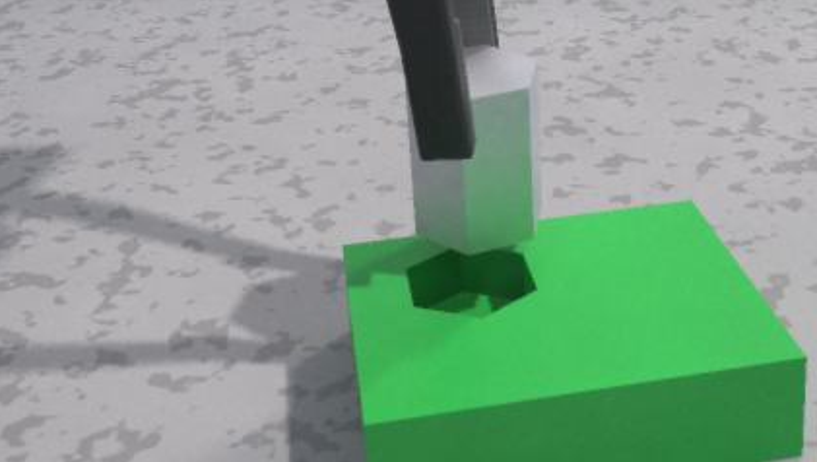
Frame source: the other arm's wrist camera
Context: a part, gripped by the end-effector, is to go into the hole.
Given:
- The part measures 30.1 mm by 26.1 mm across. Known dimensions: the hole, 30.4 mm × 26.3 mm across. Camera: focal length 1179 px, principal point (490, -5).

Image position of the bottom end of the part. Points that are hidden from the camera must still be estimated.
(479, 218)
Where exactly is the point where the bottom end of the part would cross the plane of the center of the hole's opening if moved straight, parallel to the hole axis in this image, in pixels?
(481, 248)
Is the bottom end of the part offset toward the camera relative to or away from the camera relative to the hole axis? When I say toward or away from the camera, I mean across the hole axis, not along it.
away
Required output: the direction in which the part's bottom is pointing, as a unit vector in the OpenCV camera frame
[0.04, 0.94, 0.34]
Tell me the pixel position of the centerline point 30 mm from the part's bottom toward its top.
(473, 96)
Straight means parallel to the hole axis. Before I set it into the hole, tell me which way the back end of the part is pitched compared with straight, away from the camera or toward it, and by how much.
Toward the camera by 2°
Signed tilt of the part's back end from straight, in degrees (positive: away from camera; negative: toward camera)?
-2°
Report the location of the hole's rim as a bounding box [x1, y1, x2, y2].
[406, 245, 535, 316]
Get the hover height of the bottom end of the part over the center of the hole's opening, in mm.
7.6 mm
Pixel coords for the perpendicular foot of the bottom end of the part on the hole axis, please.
(468, 248)
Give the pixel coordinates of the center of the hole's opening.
(470, 279)
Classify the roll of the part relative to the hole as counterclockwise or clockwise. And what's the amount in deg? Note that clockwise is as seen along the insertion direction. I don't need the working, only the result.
clockwise, 19 degrees
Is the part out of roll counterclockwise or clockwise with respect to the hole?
clockwise
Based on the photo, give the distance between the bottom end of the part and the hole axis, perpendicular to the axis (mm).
13.0 mm
